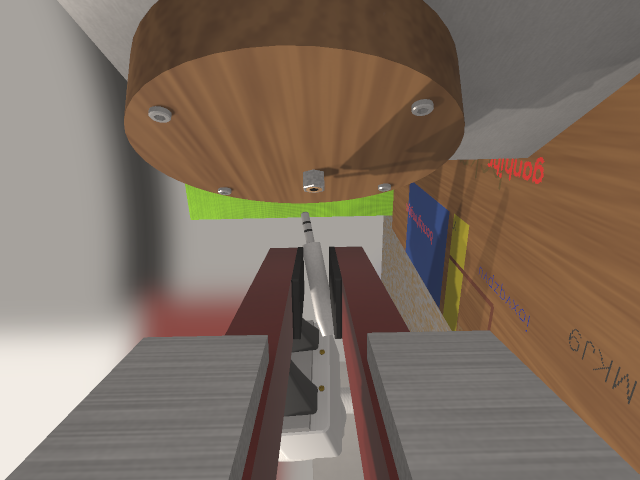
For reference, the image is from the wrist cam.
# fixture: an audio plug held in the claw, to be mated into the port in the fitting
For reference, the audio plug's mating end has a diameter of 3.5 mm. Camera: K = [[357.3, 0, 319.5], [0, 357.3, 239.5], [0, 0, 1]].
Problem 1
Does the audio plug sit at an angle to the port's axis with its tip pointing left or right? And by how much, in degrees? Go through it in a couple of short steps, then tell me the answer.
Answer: Tip at (304, 212)
50 mm back along its center line: (328, 332)
If it were straight, that would be at (305, 334)
The difference has a component of 22.4 px right
At about 2.54 px/mm, that's 22.4 / 2.54 = 8.8 mm
Its rear end leans asin(8.8 / 50) = 10° that way, so its tip points left
=> 10° left

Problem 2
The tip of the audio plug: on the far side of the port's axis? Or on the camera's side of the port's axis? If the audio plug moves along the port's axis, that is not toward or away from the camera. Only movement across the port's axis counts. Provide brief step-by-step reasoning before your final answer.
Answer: Tip at (304, 212), port at (314, 189)
Gap along the axis ≈ 7.5 mm
Pushed straight in, it lands at (304, 195)
Its miss has a component of 6.1 px away from the camera
Scale that way ≈ 0.78 px/mm
Offset = 6.1 / 0.78 = 7.8 mm
=> Far side

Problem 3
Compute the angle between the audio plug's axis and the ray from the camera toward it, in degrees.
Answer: 73
